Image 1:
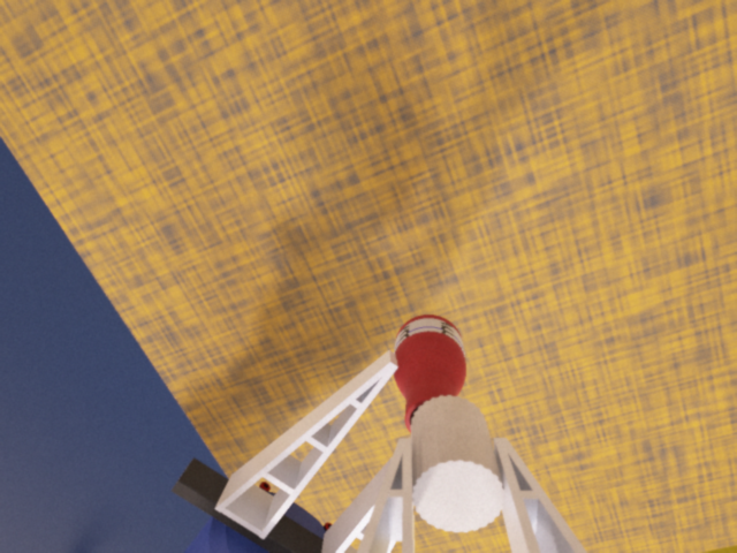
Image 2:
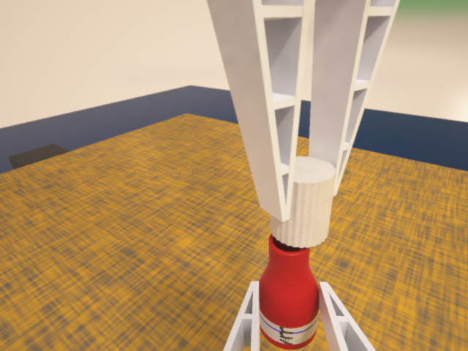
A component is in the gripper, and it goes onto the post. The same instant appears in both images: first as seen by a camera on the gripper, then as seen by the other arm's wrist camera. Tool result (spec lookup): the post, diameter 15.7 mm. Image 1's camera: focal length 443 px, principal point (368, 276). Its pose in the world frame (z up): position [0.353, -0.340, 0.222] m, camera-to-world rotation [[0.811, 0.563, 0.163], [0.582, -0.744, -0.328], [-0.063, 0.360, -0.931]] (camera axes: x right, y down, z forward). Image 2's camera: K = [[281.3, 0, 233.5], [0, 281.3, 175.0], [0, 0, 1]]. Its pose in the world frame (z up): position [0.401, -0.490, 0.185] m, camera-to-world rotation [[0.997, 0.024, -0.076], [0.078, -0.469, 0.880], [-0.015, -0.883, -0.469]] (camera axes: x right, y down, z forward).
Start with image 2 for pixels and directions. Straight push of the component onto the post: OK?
No. Move the component 3 mm left and 4 mm toward the camera. Then guide it straight on.
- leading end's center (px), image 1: (448, 427)
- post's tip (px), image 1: (430, 421)
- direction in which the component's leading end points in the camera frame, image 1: [0.08, -0.33, 0.94]
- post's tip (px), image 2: (289, 240)
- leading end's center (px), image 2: (298, 228)
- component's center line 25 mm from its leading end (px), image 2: (302, 170)
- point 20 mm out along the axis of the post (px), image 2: (290, 195)
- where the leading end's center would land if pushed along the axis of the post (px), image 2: (298, 234)
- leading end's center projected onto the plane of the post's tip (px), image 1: (447, 421)
